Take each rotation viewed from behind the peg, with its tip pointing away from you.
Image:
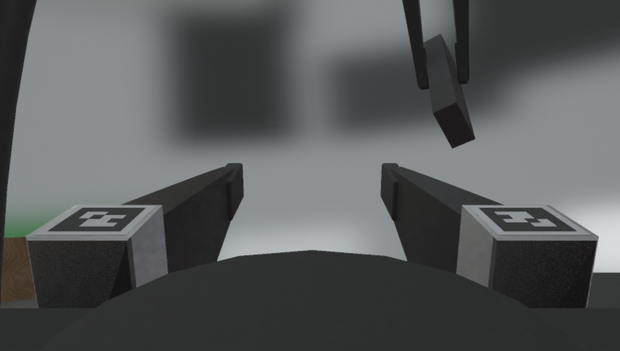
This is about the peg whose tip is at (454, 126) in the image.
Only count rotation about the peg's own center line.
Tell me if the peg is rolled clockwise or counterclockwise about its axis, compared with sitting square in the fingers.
clockwise
